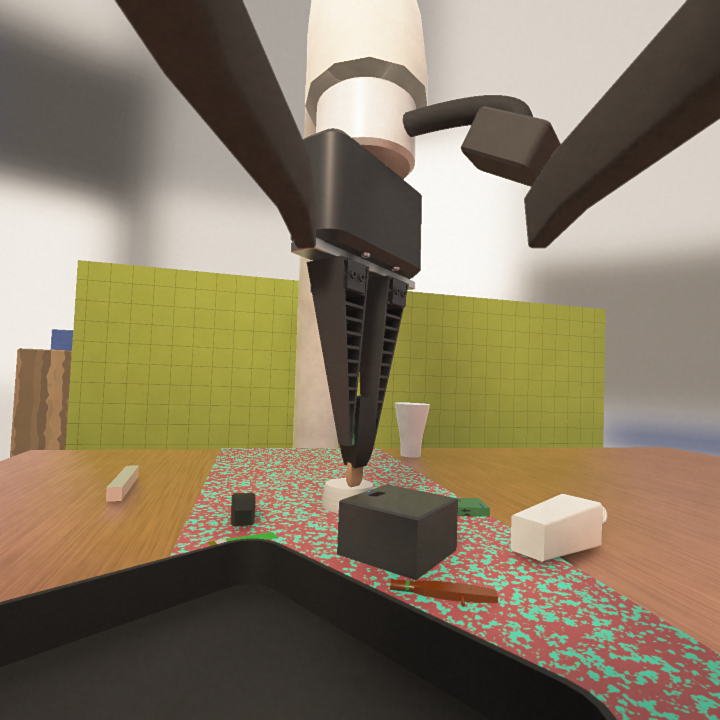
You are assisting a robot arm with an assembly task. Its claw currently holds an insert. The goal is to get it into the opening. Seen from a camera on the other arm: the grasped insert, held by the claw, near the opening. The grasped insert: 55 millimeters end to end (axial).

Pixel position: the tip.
(353, 485)

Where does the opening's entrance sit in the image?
(377, 494)

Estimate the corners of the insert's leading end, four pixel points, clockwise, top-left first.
(347, 486), (356, 484), (360, 485), (351, 487)

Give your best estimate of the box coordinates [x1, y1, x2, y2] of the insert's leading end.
[347, 484, 360, 487]

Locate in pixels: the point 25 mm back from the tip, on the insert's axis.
(356, 445)

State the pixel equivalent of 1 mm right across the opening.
1.7

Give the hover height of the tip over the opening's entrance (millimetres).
2.2

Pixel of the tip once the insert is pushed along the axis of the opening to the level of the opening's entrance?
(353, 489)

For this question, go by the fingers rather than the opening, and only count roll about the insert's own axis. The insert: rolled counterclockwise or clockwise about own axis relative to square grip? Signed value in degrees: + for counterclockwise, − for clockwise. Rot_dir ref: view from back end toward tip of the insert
-9

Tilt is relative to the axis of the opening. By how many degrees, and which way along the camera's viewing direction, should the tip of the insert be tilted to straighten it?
4° toward the camera

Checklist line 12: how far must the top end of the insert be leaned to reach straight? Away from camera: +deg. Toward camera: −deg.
4°

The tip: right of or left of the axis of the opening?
left

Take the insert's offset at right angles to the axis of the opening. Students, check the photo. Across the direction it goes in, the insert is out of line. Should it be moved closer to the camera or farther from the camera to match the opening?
Closer

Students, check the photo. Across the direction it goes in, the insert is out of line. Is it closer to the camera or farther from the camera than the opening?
Farther

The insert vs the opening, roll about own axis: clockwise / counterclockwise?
clockwise

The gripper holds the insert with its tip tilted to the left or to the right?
The tip is tilted to the left.
